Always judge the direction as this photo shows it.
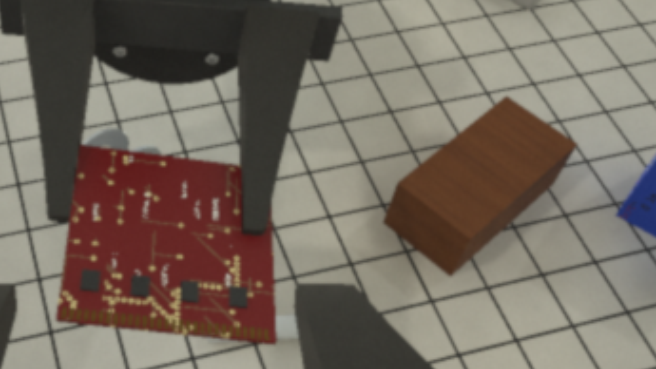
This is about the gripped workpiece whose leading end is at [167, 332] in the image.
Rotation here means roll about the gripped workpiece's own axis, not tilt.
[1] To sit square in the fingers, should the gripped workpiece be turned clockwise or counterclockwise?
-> counterclockwise
